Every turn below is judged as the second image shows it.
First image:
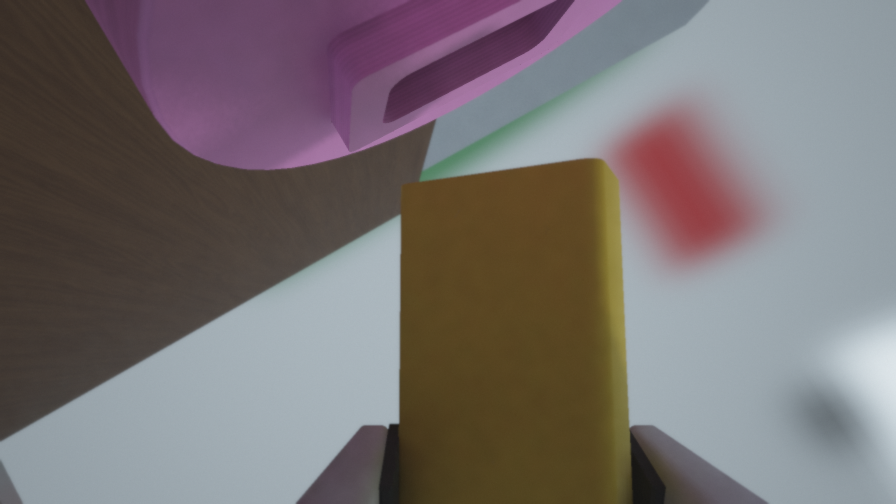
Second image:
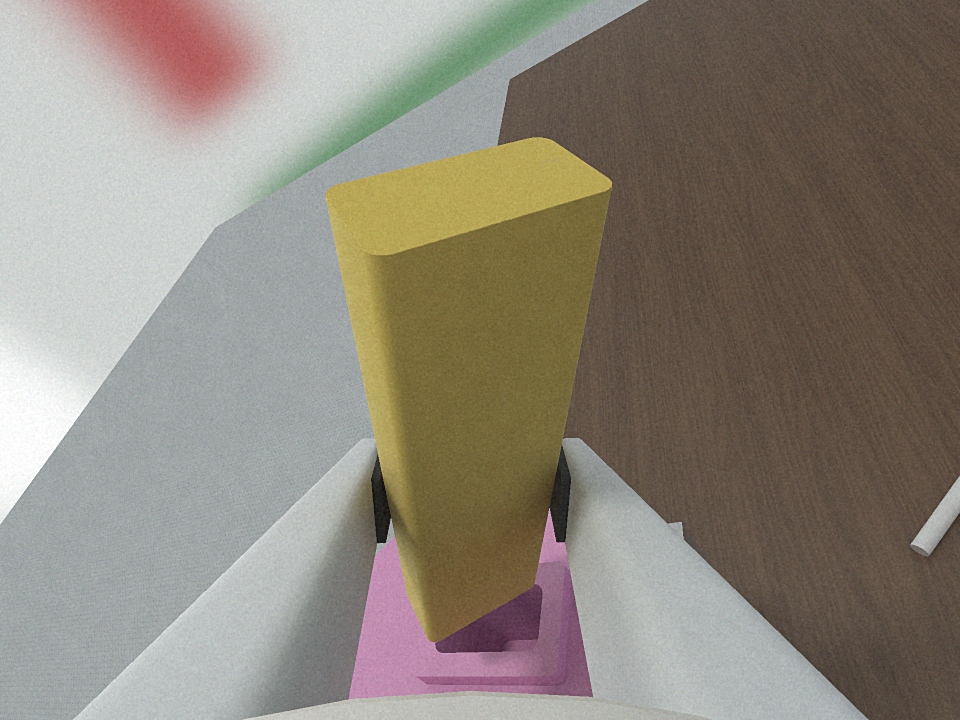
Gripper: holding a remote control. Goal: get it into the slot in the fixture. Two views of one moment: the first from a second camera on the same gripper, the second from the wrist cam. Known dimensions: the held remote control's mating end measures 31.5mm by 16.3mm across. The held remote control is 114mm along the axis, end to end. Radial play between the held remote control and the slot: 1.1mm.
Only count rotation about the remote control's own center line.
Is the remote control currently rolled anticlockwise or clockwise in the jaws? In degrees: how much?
anticlockwise, 29 deg
